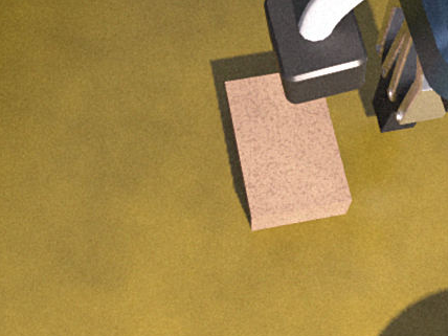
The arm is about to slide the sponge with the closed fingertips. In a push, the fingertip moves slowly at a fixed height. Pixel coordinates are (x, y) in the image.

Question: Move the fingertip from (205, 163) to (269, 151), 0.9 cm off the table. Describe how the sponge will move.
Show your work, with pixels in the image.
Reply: In the image, it goes mostly right.
The center of mass is at (285, 147).
The push's line passes through the center of mass.
Pushing right, through the center of mass, slides it with almost no turn.
Answer: It slides along with almost no turn.
